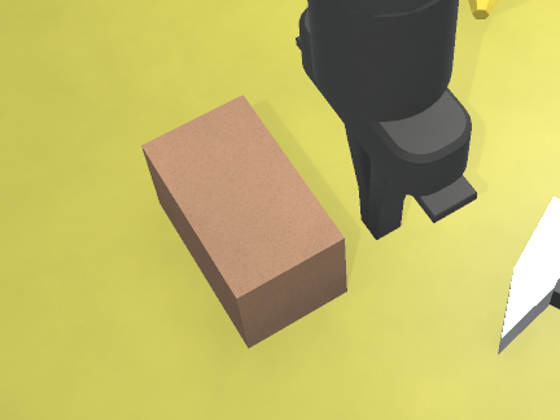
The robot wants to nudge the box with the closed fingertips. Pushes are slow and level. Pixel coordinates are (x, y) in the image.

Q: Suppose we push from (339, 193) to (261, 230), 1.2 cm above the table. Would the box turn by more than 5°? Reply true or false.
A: false
